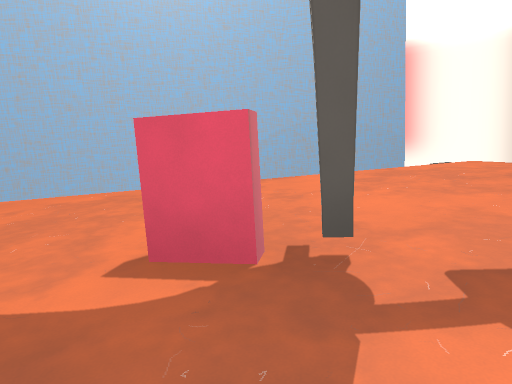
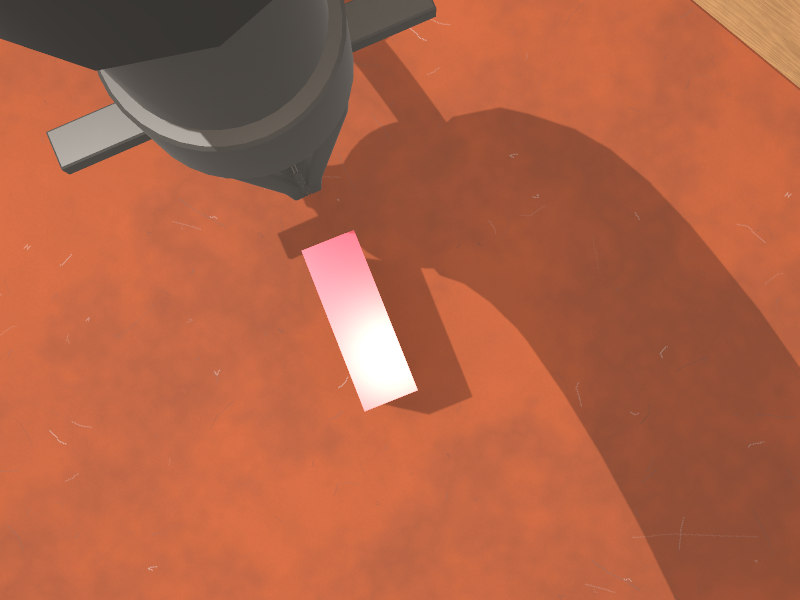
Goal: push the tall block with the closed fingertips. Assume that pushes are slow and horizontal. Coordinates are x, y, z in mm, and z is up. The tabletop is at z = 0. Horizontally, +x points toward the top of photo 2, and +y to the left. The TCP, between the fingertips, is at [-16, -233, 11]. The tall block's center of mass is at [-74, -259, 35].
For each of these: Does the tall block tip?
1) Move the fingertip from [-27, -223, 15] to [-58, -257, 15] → No.
